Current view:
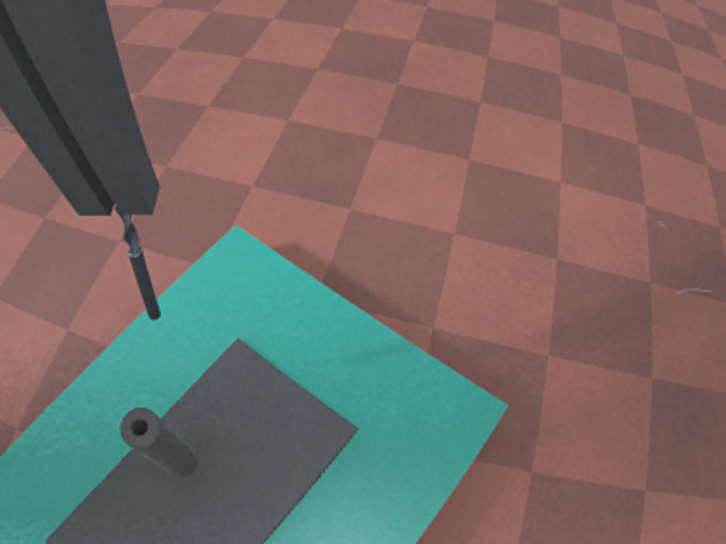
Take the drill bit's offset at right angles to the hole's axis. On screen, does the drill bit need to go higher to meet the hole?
No
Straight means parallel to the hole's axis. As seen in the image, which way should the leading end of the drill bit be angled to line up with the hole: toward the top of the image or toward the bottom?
top
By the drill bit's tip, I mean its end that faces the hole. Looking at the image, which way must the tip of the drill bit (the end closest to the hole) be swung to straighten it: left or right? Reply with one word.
right
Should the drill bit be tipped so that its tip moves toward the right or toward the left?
Its tip should move toward the right.
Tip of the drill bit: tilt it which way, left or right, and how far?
4° to the right
